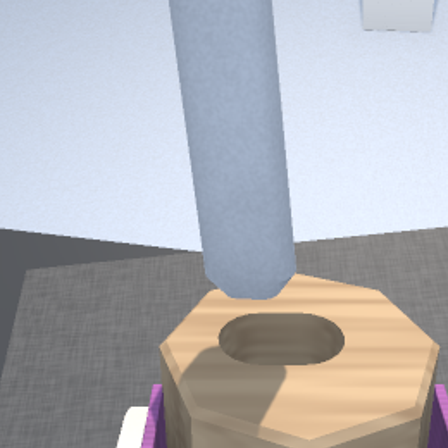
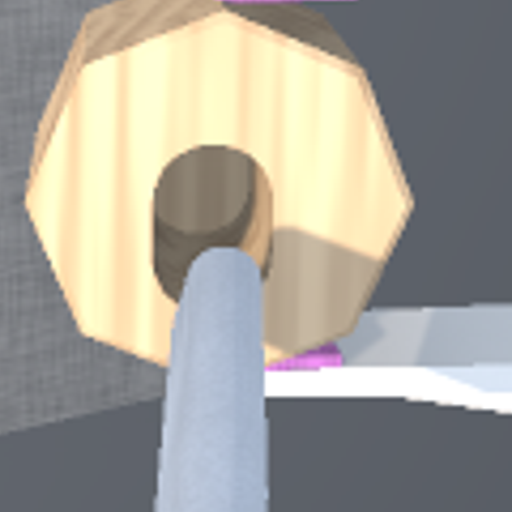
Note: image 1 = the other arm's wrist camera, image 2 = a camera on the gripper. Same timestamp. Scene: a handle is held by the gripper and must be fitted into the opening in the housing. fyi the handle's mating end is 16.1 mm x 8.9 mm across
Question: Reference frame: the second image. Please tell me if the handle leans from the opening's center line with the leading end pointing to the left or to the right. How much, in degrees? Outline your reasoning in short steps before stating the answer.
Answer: Leading end at (216, 292)
30 mm back along its center line: (212, 412)
If it were straight, that would be at (234, 386)
The difference has a component of 25.8 px to the left
At about 9.41 px/mm, that's 25.8 / 9.41 = 2.7 mm
Its tail end leans asin(2.7 / 30) = 5° that way, so its leading end points to the right
Answer: right, 5°
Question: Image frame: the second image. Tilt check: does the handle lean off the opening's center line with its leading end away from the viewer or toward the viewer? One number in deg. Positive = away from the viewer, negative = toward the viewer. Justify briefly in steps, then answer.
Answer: Leading end at (216, 292)
30 mm back along its center line: (212, 412)
If it were straight, that would be at (234, 386)
The difference has a component of 21.6 px away from the viewer
At about 8.81 px/mm, that's 21.6 / 8.81 = 2.5 mm
Its tail end leans asin(2.5 / 30) = 5° that way, so its leading end points toward the viewer
Answer: -5
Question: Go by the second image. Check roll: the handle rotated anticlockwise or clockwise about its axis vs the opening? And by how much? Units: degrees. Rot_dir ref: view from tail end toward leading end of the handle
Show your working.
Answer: Across its leading end, its midline runs from (195, 286) to (237, 298)
Matched to the opening, that would run from (194, 291) to (238, 293)
So it's rolled about 15° clockwise
Answer: clockwise, 15°
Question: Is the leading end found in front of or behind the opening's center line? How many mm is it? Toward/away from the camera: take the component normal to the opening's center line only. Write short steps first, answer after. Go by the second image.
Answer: The second image: leading end at (216, 292), opening at (212, 229)
The first image: leading end at (252, 291), opening at (281, 337)
Let g be the gap along the axis, d the offset away from the second image's camera, and s the offset to the right in the second image
s ≈ -1.0 mm
In the second image it looks 7.7 mm out along the axis: 0.3 g + 0.95 d + 0.01 s = 7.7
In the first image it looks 7.6 mm out along the axis: 0.81 g - 0.14 d - 0.56 s = 7.6
Solving: g = 9.6 mm, d = 5.1 mm
Answer: behind, 5.1 mm
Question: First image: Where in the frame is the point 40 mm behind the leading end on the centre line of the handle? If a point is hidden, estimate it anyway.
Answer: (227, 63)
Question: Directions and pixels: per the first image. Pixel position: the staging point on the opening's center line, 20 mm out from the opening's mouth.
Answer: (282, 238)
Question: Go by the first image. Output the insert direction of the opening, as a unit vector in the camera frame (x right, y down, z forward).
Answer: [0.00, 0.93, 0.37]
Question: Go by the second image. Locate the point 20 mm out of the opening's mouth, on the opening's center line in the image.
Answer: (222, 280)
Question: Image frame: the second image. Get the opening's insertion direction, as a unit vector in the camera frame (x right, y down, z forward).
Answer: [-0.03, -0.21, 0.98]
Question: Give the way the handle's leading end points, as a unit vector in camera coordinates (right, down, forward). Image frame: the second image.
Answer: [0.04, -0.31, 0.95]
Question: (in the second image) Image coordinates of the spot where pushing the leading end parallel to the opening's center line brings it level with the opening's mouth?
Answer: (211, 267)
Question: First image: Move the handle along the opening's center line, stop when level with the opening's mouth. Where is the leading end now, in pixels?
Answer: (253, 337)
